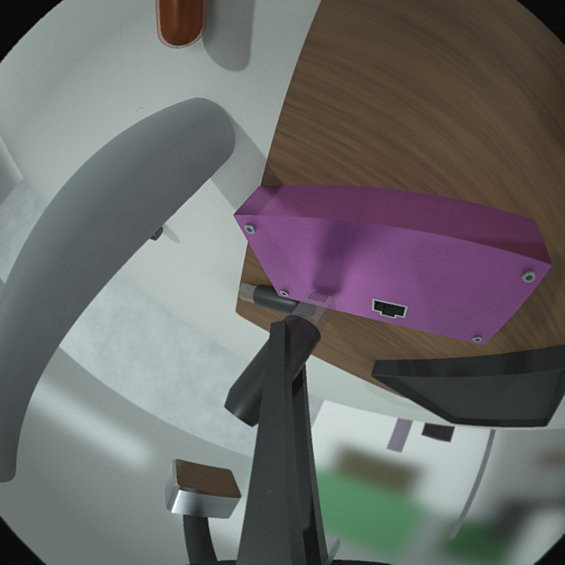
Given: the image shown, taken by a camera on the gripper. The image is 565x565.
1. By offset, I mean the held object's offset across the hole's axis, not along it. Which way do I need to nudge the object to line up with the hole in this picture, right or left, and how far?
Right, 25.9 mm
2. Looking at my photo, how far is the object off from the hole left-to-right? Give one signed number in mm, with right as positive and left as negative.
-25.9 mm
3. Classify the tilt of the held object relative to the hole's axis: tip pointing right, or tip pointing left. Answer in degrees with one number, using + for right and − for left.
8
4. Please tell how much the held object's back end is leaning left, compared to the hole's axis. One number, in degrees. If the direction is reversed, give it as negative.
8
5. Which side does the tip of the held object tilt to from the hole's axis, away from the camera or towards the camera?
away
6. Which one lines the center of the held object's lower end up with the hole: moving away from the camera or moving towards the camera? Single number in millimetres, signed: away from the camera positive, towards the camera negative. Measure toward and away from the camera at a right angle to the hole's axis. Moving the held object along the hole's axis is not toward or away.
-6.7
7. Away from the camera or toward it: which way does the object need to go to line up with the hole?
toward
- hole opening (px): (389, 308)
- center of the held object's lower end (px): (322, 299)
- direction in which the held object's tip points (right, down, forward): [0.54, -0.68, 0.49]
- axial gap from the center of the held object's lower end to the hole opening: 2.1 mm
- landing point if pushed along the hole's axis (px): (324, 294)
